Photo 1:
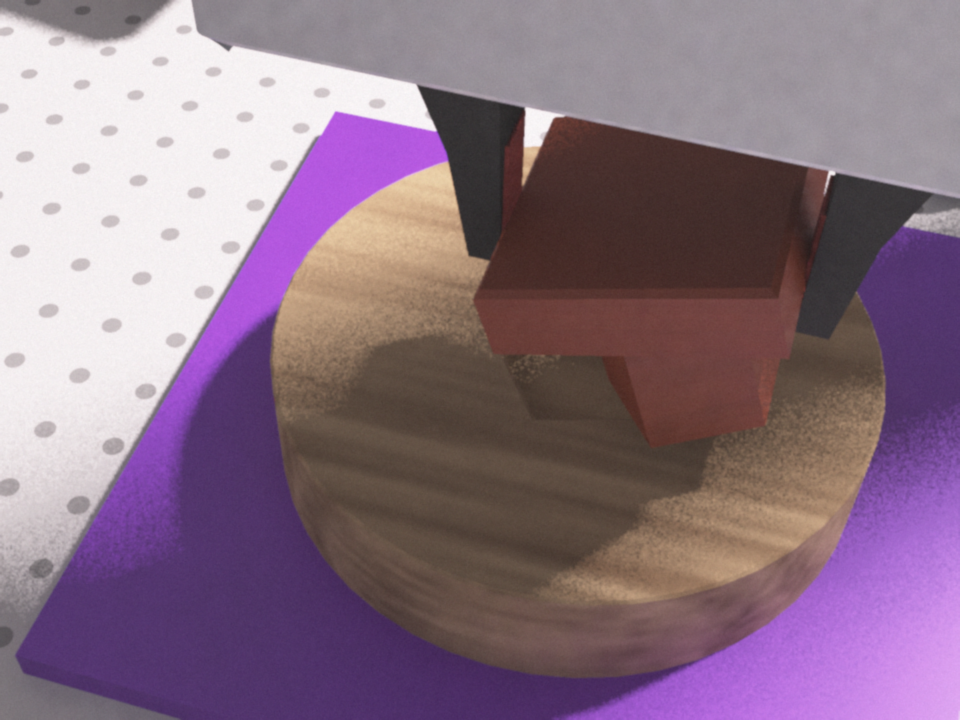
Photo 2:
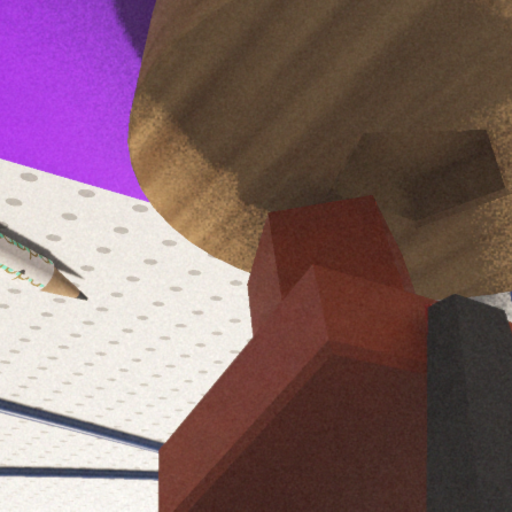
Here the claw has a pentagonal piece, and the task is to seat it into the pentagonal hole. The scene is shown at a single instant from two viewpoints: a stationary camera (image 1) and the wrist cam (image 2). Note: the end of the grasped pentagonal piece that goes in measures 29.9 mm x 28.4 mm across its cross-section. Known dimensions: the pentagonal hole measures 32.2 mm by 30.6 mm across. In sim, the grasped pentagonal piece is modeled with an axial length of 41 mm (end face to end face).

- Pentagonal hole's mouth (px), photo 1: [588, 355]
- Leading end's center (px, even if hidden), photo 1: [699, 387]
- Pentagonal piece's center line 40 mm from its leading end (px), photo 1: [653, 200]
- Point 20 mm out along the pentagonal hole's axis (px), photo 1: [597, 275]
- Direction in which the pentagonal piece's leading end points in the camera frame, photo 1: [0.28, 0.71, 0.65]
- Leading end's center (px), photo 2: [323, 247]
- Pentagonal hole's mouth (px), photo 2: [420, 179]
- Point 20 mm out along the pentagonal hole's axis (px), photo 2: [430, 285]
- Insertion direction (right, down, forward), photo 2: [-0.02, -0.78, 0.62]
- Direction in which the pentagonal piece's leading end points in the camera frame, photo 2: [-0.20, -0.58, 0.79]
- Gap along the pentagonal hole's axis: 6.6 mm
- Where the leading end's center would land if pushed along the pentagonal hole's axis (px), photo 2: [323, 216]
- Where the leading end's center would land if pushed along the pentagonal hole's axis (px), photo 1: [694, 412]

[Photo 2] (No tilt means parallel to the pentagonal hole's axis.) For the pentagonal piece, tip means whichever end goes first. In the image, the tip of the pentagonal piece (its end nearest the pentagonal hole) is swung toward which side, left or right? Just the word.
left

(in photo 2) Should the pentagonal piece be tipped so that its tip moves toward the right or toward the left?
Its tip should move toward the right.

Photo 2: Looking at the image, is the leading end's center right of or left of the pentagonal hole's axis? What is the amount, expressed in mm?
Left, 18.1 mm

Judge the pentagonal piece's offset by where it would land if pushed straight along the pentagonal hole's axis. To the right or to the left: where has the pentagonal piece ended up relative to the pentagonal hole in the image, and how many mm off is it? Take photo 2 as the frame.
To the left, 18.1 mm

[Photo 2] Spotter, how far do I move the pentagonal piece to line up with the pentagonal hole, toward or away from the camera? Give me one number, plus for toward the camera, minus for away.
+11.8 mm

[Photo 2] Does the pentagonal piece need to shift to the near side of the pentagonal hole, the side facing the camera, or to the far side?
near

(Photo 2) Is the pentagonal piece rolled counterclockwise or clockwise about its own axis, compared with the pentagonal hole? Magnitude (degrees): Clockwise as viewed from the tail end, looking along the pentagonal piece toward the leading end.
Clockwise, 1°

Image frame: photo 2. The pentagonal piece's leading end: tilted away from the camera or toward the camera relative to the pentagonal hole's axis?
Away

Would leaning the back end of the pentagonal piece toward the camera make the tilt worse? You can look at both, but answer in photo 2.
Yes

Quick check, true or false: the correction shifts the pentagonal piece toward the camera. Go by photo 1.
False

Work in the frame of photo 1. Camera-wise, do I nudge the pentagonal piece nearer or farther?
farther

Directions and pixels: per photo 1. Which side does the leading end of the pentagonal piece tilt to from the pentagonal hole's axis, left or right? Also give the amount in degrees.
Right, 18°

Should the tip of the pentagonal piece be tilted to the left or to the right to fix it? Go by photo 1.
The tip should be tilted to the left.
